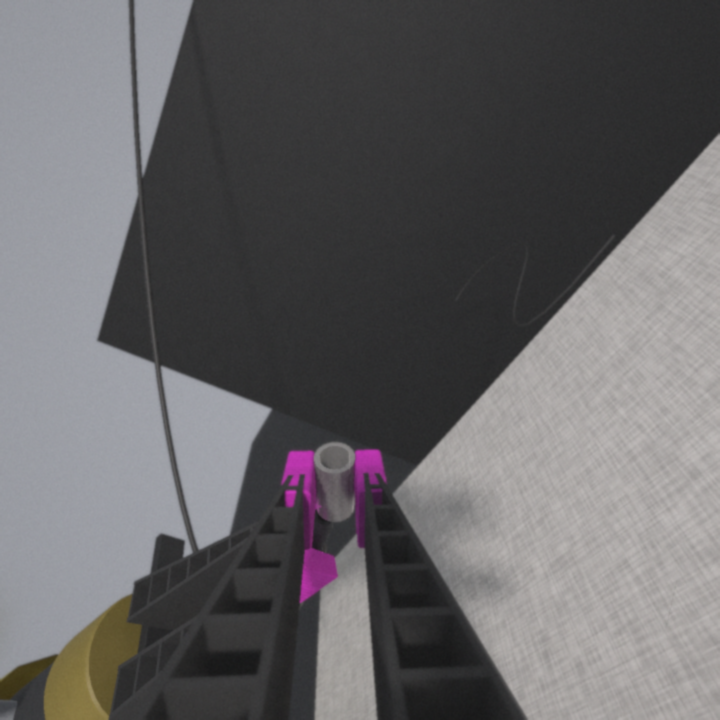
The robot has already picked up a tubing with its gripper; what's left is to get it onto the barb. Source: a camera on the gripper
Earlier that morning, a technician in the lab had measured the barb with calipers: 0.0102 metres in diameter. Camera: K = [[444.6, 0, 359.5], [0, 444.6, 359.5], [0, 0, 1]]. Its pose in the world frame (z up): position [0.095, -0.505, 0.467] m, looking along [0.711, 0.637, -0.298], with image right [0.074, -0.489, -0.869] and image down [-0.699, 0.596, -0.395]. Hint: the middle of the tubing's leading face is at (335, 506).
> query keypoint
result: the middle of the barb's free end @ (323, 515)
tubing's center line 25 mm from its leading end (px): (334, 460)
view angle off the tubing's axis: 37 degrees
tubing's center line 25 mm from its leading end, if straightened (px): (354, 461)
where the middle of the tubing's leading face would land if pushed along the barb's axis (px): (329, 519)
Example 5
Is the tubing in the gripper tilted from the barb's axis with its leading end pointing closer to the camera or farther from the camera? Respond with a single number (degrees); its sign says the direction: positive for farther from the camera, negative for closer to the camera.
+6
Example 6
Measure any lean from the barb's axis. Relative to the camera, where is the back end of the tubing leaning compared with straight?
Toward the camera
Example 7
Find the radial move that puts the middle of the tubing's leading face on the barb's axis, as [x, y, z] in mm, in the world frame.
[1.2, 0.8, 2.3]
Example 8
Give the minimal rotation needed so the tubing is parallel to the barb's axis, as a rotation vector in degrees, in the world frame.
[16, 3, 0]
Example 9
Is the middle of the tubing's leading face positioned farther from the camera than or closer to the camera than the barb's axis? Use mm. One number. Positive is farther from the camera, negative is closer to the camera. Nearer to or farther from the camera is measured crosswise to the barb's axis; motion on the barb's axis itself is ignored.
-0.5
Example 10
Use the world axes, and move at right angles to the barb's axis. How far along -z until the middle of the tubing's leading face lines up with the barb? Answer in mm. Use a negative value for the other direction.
-2.3
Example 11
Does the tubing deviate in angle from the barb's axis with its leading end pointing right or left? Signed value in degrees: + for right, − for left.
+15
